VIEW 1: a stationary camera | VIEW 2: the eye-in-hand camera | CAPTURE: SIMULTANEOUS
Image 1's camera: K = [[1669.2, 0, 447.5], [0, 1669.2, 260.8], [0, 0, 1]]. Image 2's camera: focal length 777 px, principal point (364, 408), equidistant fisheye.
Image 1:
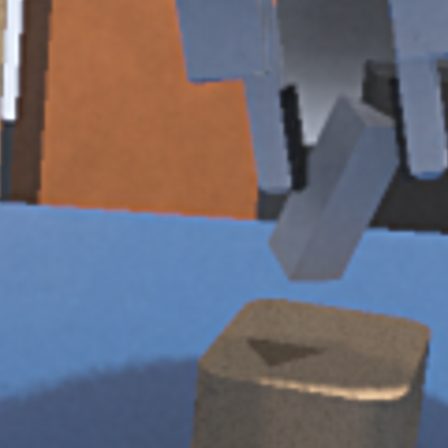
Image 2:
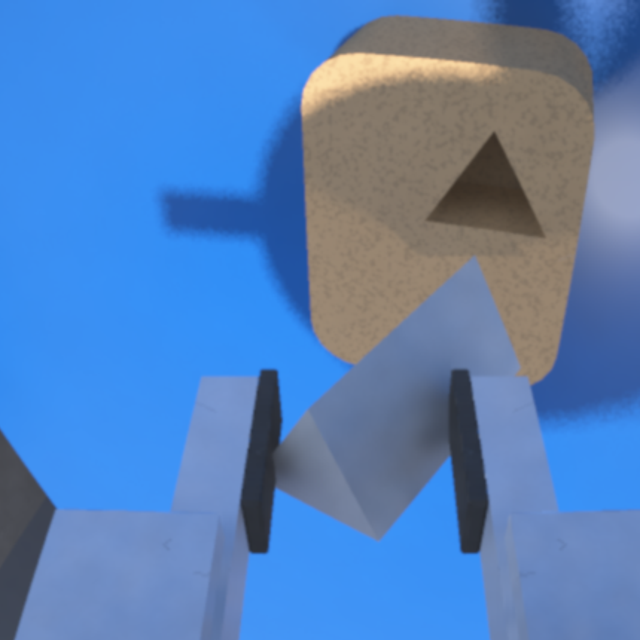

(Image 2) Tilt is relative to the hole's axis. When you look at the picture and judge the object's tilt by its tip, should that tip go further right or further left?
The tip should go further left.

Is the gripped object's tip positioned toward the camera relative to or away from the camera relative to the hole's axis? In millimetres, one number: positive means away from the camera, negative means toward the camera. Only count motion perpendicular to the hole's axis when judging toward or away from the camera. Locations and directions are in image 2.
12.3

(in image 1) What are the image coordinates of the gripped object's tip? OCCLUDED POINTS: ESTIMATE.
(298, 268)

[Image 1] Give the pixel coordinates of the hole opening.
(280, 351)

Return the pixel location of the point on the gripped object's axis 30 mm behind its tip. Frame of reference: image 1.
(356, 151)

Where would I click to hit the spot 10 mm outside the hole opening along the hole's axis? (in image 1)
(285, 307)

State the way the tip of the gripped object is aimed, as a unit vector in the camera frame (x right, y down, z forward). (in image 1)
[-0.45, 0.85, 0.28]

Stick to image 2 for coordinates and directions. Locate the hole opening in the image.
(488, 197)

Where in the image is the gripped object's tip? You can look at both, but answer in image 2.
(468, 317)

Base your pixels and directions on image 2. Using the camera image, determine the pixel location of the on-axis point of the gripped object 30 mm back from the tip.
(355, 433)

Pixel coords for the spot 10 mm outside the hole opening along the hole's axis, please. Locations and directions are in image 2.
(480, 226)

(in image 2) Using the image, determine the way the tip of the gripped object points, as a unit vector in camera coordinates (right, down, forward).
[0.55, -0.55, 0.62]

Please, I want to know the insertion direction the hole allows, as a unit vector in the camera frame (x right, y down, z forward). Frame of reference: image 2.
[0.24, -0.65, 0.72]

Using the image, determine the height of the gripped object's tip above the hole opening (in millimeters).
15.7 mm

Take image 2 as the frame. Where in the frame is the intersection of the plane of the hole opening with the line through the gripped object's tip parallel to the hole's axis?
(481, 264)

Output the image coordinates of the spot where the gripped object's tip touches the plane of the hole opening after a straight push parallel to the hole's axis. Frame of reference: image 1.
(291, 334)

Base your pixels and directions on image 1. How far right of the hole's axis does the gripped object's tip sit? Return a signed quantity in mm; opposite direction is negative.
2.1

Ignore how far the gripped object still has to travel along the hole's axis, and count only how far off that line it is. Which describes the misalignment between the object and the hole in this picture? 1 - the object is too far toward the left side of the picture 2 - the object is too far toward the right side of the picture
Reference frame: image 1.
2
